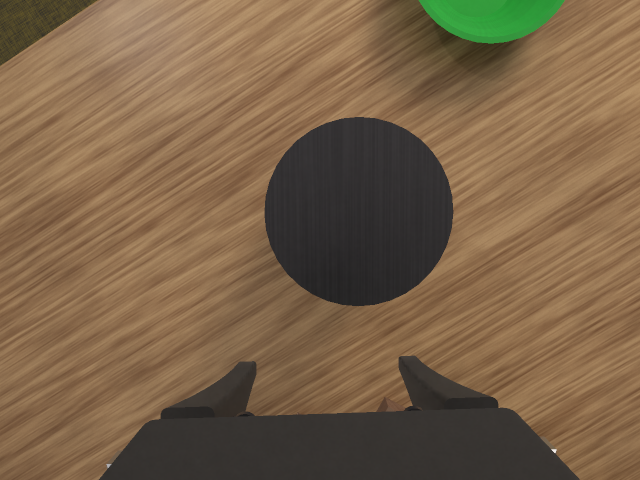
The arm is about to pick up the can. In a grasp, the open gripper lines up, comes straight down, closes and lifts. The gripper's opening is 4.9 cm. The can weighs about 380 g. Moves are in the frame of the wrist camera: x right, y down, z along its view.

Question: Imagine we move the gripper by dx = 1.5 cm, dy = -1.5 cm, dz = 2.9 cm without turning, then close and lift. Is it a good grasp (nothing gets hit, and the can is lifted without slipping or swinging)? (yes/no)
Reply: no

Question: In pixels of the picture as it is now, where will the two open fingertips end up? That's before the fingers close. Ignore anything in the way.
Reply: [303, 310] and [422, 305]
